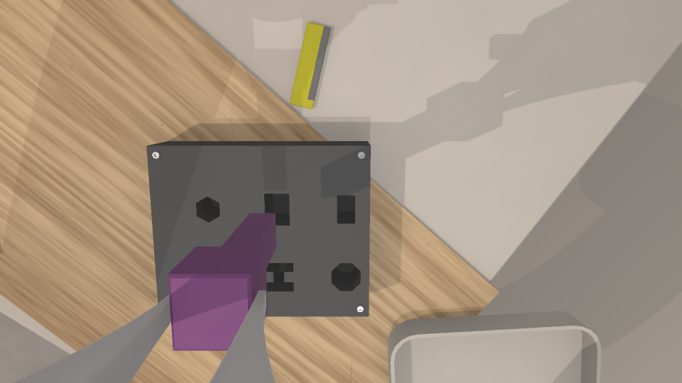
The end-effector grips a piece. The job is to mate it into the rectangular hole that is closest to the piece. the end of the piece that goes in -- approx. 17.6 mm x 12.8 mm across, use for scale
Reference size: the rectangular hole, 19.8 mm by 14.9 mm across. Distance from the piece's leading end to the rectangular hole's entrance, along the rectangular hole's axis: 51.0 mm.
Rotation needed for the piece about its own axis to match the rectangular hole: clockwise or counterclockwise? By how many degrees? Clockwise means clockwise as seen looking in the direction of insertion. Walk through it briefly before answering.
Across its tip, its midline runs from [250, 230] to [275, 230]
Matched to the rectangular hole, that would run from [250, 230] to [275, 230]
So it's rolled about 0°
=> 0 degrees
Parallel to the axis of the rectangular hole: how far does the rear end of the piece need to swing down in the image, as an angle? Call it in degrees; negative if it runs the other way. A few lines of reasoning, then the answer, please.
Tip at [263, 230]
50 mm back along its center line: [242, 263]
If it were straight, that would be at [243, 263]
The difference has a component of 0.0 px down in the image
At about 2.42 px/mm, that's 0.0 / 2.42 = 0.0 mm
Its rear end leans asin(0.0 / 50) = 0° that way
=> 0
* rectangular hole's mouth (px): [277, 209]
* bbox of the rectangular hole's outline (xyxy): [264, 193, 289, 225]
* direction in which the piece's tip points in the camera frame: [0.00, -0.18, 0.98]
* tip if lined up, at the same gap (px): [263, 231]
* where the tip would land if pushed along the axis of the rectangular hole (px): [276, 208]
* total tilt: 0 degrees
